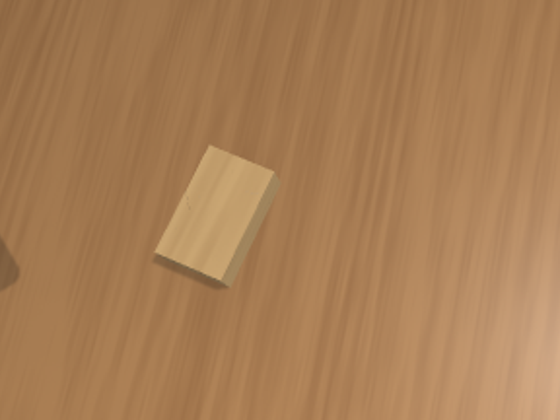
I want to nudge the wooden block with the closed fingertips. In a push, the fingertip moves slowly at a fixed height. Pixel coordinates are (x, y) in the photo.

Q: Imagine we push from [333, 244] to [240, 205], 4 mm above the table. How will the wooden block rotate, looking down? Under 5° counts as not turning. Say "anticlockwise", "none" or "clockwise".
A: anticlockwise
